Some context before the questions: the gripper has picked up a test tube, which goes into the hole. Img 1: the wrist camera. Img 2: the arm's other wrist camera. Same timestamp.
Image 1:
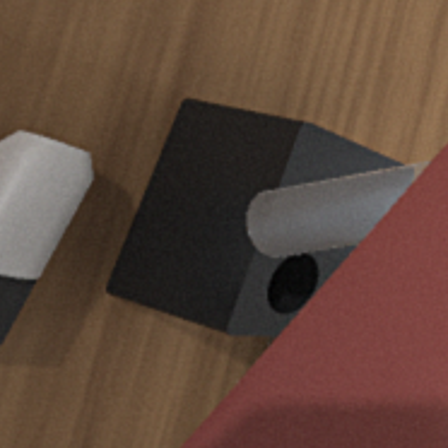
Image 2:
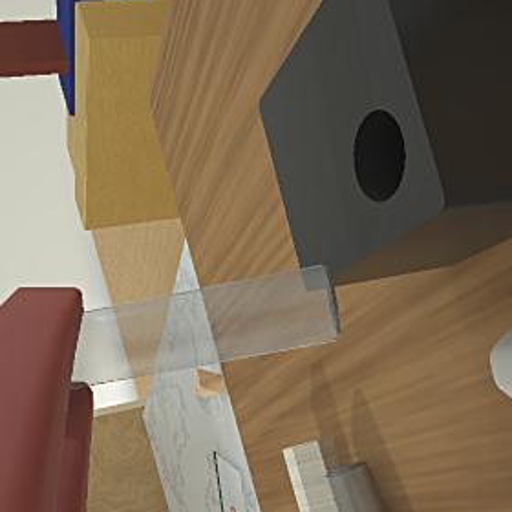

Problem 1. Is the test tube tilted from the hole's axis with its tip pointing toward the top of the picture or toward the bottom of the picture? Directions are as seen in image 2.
up
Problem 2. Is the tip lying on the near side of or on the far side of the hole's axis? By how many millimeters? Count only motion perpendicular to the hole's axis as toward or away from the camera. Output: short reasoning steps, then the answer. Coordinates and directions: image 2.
Image 2: tip at [332, 302], hole at [377, 157]
Image 1: tip at [269, 224], hole at [294, 283]
Let g be the gap along the axis, d the offset away from image 2's camera, and s the offset downward in image 2
s ≈ 30.6 mm
In image 2 it looks 11.3 mm out along the axis: 0.83 g + 0.55 d - 0.07 s = 11.3
In image 1 it looks -12.7 mm across the axis (down is positive): -0.99 d - 0.13 s = -12.7
Solving: g = 10.4 mm, d = 8.8 mm
Final answer: far side, 8.8 mm
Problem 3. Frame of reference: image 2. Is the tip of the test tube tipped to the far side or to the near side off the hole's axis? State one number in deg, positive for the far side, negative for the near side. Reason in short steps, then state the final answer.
If it were straight, the test tube would be seen about 61° from end-on
It's seen about 83° from end-on
Its tail end leans 83 - 61 = 22° to the far side, so its tip points to the near side
Final answer: -22
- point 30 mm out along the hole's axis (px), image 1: [373, 306]
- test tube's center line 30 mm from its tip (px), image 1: [371, 206]
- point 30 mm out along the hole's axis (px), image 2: [251, 172]
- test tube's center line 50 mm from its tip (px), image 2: [126, 341]
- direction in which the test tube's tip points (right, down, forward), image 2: [0.98, -0.18, -0.11]
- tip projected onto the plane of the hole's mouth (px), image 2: [371, 295]
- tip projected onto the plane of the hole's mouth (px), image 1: [240, 216]
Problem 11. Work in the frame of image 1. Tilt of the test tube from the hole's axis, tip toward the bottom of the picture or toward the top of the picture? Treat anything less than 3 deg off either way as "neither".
down
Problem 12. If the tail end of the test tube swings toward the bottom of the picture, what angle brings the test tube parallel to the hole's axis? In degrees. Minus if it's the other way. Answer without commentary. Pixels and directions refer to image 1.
+22
